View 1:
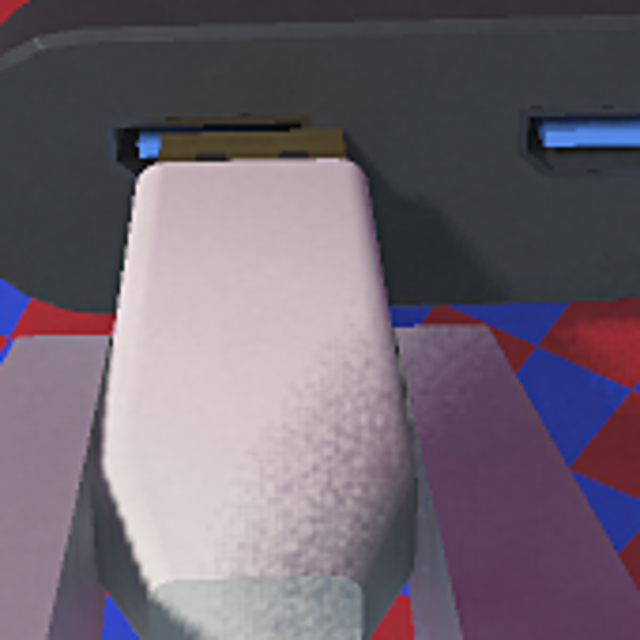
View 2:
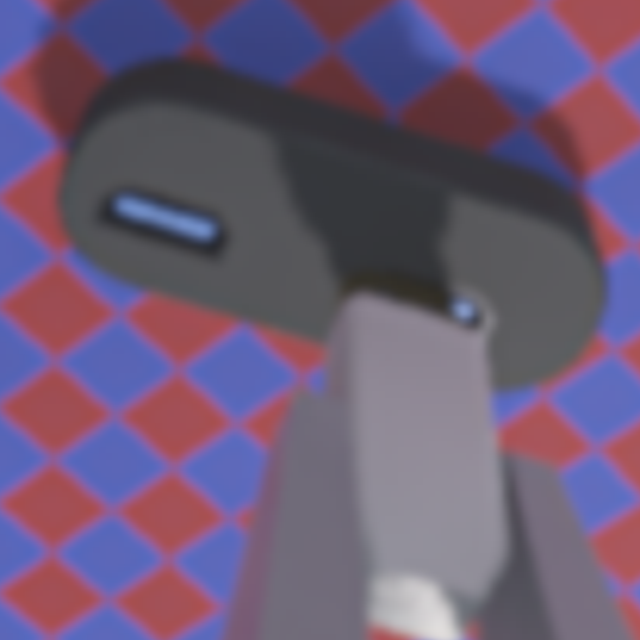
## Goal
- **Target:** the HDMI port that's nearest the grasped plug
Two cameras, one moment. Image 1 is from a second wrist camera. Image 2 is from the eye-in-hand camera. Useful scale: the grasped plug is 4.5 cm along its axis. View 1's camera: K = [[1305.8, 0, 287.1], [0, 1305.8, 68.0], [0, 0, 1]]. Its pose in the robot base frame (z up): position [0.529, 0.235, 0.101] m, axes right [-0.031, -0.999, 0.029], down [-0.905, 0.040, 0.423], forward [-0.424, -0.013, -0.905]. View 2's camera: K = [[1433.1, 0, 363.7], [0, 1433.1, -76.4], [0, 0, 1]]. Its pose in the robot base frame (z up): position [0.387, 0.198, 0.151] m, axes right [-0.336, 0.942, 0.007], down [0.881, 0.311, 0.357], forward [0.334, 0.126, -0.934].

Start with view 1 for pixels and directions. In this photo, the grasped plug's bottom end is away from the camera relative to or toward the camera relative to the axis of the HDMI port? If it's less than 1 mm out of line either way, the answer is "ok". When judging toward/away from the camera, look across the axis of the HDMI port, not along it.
ok
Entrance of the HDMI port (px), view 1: (209, 152)
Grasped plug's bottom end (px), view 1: (252, 155)
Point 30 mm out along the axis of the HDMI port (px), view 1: (196, 404)
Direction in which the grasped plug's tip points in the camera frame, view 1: [-0.03, -0.42, 0.91]
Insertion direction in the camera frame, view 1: [-0.03, -0.42, 0.91]
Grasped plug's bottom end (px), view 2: (401, 294)
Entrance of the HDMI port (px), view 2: (427, 304)
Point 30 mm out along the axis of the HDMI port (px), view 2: (442, 490)
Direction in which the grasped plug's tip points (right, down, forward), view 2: [-0.01, -0.36, 0.93]
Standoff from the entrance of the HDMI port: 0.2 mm
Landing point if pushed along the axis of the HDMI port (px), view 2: (401, 294)
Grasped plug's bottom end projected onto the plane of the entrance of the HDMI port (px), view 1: (252, 154)
